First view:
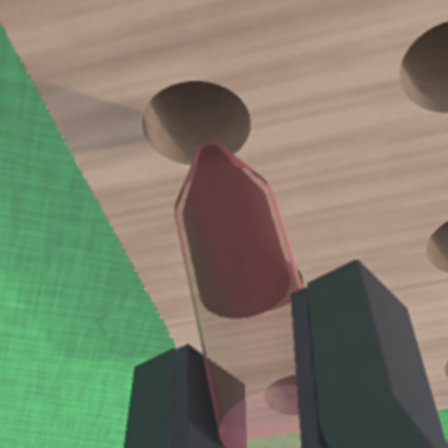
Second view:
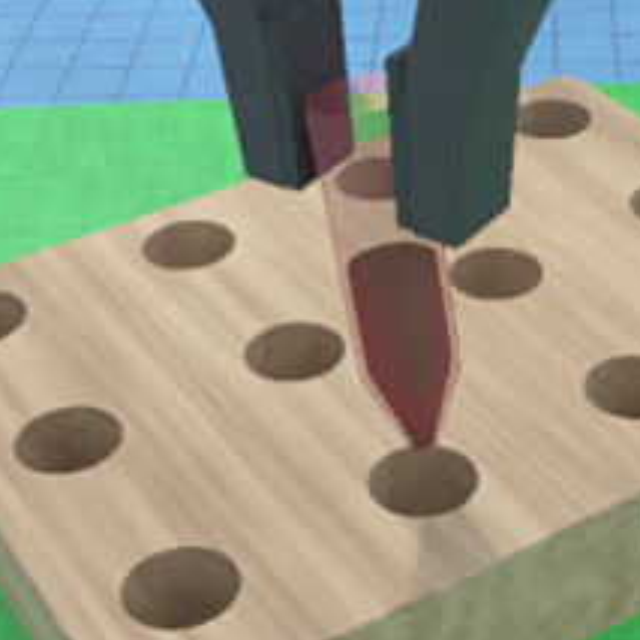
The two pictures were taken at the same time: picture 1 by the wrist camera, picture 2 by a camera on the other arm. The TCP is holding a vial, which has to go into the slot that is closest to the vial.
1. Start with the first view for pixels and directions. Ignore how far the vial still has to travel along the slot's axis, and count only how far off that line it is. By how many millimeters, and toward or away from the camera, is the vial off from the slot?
1 mm away from the camera.
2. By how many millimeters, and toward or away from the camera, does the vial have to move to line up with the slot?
1 mm toward the camera.
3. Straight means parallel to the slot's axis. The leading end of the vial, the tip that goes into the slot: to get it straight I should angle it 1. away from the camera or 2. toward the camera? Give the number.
2
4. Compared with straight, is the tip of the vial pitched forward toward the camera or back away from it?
The tip is pitched back away from the camera.
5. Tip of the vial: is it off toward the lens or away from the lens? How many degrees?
Away from the lens, 4°
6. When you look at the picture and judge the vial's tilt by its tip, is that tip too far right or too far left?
The tip is too far left.
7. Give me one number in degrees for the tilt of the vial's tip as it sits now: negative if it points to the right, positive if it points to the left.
+9°
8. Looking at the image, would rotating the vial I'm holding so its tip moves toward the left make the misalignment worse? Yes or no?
Yes
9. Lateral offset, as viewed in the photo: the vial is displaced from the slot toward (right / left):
Right
